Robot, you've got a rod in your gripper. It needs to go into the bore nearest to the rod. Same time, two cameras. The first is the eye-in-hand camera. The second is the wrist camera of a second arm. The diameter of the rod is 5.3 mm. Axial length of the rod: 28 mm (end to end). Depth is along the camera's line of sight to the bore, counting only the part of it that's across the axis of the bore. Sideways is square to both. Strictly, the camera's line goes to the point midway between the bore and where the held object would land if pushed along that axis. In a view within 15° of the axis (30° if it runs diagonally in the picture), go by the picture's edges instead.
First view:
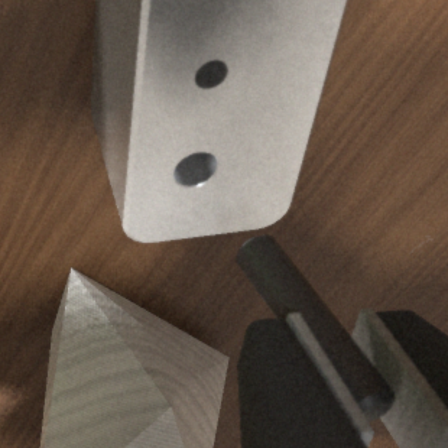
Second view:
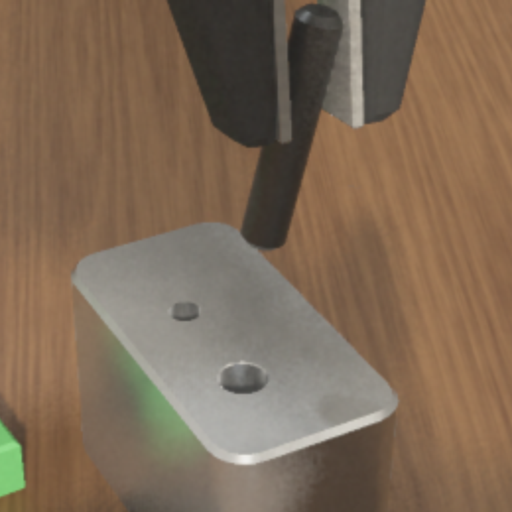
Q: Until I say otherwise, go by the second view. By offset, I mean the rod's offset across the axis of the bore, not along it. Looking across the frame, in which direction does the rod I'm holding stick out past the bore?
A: To the right.
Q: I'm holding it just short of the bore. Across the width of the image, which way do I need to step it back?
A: To the left.
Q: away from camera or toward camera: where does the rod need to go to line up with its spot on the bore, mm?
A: toward camera, 2.4 mm
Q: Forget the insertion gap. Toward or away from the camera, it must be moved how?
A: Toward the camera
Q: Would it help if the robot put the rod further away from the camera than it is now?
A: No
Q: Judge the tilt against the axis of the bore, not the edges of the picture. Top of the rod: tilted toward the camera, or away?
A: Away
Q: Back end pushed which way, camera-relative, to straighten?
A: Toward the camera.
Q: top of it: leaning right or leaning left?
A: right
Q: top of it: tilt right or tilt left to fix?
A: left
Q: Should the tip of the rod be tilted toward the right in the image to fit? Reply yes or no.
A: yes
